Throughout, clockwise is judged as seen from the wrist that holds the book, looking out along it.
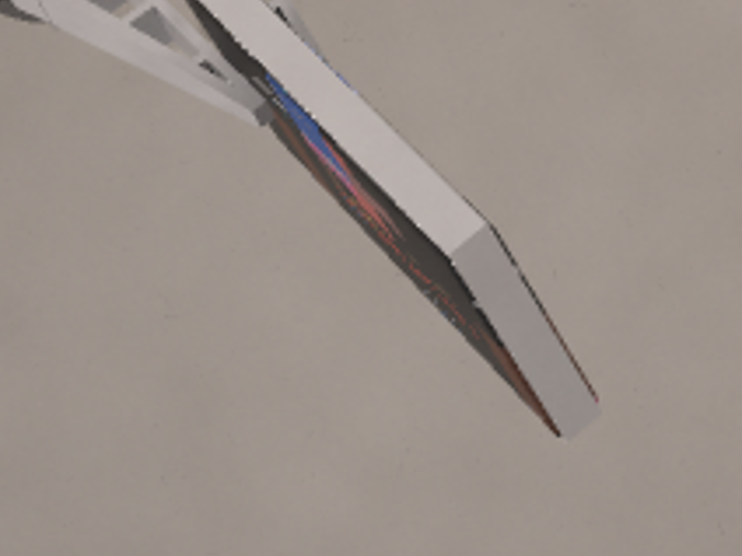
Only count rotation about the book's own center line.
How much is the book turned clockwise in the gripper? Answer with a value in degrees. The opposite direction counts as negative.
4.9
